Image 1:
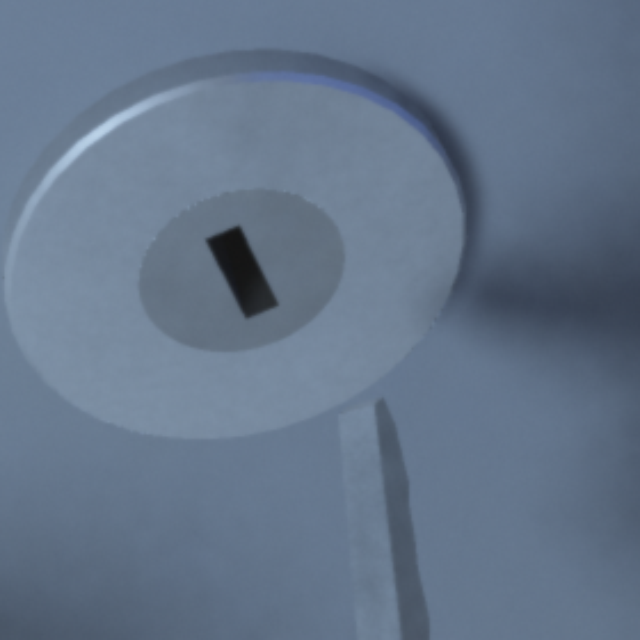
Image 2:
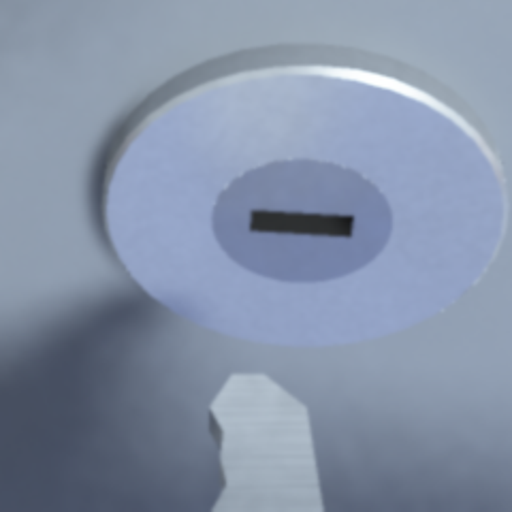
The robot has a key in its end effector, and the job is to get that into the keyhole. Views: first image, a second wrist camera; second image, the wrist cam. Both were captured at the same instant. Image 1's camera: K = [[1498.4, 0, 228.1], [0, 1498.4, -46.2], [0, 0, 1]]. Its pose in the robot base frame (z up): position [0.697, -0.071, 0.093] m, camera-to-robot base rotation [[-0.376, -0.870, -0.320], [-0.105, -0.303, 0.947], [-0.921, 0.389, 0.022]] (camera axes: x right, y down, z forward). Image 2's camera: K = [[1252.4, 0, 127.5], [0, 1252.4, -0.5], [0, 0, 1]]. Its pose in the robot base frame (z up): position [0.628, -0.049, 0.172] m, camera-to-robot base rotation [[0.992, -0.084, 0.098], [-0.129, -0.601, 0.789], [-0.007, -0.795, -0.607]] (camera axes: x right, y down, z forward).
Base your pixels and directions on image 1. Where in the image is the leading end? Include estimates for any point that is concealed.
x=371, y=414

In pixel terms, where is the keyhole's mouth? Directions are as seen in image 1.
x=242, y=272

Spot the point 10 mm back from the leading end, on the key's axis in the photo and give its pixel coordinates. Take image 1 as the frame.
x=388, y=557

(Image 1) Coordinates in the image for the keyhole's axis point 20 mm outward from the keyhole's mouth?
x=316, y=529

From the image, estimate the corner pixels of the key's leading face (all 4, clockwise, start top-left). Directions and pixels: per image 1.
x=348, y=406, x=383, y=396, x=394, y=423, x=360, y=432

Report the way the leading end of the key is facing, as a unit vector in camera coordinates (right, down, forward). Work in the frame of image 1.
[0.00, -0.47, 0.88]

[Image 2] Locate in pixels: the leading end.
x=247, y=385

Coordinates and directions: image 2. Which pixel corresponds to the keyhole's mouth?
x=301, y=223

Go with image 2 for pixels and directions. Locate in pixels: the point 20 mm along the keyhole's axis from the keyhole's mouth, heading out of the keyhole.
x=308, y=466

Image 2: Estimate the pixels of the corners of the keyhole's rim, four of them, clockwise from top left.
x=251, y=209, x=354, y=215, x=351, y=237, x=249, y=230

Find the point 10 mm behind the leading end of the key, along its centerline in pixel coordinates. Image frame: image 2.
x=260, y=504

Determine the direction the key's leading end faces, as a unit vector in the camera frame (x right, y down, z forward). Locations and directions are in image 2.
[0.00, -0.47, 0.88]

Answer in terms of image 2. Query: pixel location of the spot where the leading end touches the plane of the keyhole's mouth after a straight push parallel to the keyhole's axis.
x=249, y=260

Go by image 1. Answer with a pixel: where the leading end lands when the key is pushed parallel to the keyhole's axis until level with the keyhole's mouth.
x=325, y=284

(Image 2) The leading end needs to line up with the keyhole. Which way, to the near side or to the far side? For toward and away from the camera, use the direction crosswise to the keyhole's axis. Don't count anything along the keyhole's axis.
near side

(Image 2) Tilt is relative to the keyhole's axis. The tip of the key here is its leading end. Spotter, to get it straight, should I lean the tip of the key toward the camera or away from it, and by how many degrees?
Toward the camera, 9°

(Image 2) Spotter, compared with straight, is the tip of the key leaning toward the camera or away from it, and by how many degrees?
Away from the camera, 9°

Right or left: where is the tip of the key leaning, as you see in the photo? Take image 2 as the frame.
left
